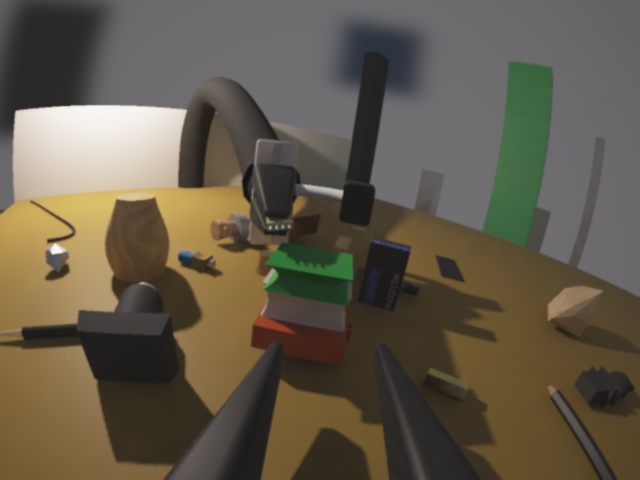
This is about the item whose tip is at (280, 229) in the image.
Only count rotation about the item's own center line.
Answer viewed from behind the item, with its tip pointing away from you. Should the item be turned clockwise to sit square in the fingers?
no
